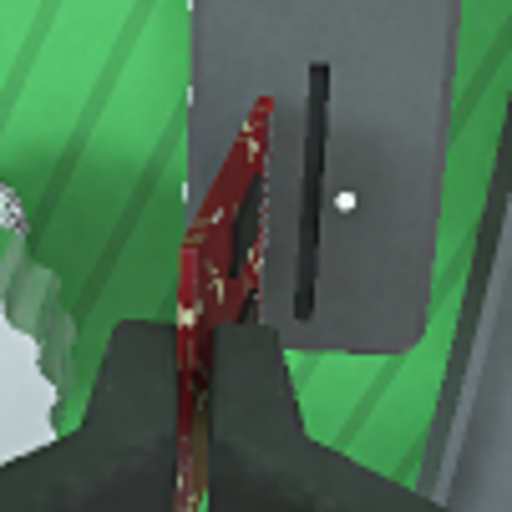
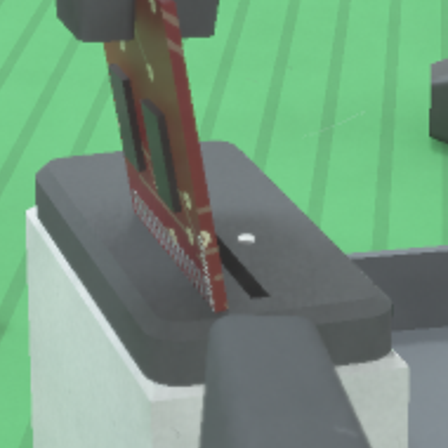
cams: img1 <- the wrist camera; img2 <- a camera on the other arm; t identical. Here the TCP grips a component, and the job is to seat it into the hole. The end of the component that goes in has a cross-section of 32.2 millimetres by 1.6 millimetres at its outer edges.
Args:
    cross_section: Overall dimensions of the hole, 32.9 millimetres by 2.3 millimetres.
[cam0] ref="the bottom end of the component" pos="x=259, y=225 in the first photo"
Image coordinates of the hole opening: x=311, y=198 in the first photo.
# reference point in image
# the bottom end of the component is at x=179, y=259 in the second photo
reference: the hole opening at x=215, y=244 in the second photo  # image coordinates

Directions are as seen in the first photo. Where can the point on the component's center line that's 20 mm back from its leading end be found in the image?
x=223, y=310
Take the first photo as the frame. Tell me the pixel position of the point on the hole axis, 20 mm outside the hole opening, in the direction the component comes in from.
x=311, y=284
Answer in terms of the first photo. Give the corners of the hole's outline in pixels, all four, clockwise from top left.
x=310, y=63, x=330, y=64, x=312, y=321, x=293, y=320
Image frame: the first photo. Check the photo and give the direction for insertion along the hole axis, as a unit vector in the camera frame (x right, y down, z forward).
[0.06, -0.39, 0.92]
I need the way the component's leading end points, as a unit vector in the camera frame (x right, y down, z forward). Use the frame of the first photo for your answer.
[0.21, -0.38, 0.90]
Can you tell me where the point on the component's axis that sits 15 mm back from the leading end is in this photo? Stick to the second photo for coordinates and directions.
x=158, y=144
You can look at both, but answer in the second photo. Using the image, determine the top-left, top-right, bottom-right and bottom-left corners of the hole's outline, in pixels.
x=166, y=198, x=183, y=196, x=270, y=296, x=251, y=298
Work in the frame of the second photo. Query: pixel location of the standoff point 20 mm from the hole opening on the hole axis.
x=214, y=88
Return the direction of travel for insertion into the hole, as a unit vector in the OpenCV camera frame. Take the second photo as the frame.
[0.04, 0.96, 0.28]
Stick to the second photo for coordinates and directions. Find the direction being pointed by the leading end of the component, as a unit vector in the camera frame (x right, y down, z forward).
[0.19, 0.94, 0.30]
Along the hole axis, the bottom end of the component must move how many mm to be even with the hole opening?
0 mm
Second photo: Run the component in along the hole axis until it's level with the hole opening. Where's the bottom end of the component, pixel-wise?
x=179, y=261
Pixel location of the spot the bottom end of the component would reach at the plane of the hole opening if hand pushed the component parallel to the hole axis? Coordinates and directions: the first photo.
x=259, y=224
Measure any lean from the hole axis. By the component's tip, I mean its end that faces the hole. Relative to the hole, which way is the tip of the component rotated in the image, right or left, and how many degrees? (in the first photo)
Right, 9 degrees
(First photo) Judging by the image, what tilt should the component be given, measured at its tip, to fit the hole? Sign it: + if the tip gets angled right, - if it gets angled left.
-9°
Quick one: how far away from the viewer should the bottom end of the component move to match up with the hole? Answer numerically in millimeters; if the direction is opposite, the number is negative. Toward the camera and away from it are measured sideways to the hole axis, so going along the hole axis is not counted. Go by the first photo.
-4
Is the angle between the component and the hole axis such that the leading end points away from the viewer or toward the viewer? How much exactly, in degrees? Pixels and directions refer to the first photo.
1 deg away
